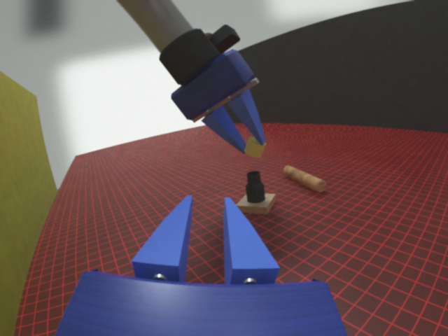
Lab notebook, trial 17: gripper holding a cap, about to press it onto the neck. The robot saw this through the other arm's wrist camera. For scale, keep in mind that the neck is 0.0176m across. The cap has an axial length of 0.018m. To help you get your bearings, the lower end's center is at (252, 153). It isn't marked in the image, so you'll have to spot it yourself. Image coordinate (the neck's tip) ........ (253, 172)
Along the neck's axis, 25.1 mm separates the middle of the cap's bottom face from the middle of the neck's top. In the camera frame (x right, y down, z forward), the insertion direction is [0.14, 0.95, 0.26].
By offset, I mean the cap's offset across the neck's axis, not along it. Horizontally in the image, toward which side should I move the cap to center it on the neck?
The left.
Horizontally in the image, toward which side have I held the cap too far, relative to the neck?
The right.
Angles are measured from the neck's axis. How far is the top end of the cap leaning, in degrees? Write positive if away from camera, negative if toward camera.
-14°
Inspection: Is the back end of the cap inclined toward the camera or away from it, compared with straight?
The back end is inclined 14° toward the camera.
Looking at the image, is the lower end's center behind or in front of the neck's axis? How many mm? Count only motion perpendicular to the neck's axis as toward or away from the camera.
Can't tell exactly from this view: probably between 6.0 mm in front and 13.0 mm behind. I'd look again from closer, or from another side.
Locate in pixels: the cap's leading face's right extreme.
(260, 155)
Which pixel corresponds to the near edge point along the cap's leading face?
(252, 157)
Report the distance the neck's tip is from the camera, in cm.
31.1 cm
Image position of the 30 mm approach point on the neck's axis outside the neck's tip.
(250, 150)
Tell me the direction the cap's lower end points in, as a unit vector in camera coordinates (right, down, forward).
[-0.29, 0.83, 0.49]
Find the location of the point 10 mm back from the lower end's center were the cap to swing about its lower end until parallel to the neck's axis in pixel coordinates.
(251, 145)
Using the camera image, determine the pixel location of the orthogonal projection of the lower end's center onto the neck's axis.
(251, 154)
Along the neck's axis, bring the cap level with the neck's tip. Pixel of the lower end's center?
(254, 171)
